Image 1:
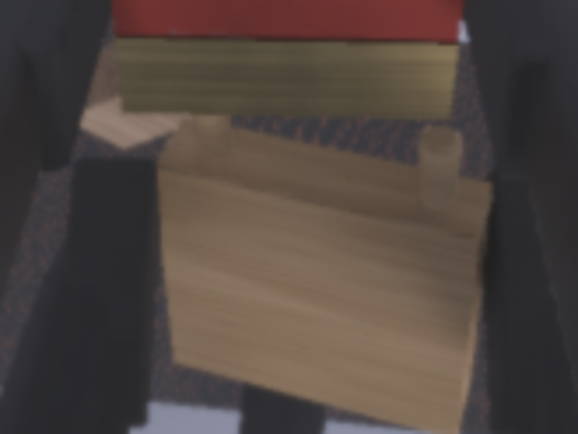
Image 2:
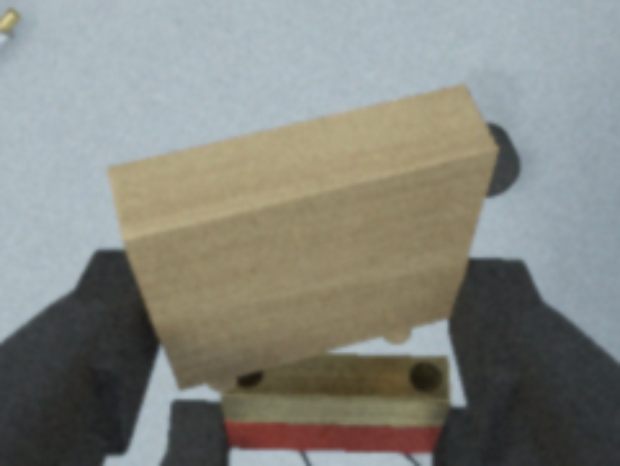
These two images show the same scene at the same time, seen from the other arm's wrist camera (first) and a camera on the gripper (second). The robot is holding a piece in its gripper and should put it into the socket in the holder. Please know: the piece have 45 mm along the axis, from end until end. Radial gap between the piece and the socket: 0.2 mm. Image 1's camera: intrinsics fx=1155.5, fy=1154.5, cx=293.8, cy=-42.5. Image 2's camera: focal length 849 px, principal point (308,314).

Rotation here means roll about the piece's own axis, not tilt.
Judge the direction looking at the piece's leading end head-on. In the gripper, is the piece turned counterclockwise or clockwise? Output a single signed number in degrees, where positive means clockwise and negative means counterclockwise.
17
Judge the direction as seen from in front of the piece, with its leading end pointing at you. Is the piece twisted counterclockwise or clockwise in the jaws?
clockwise
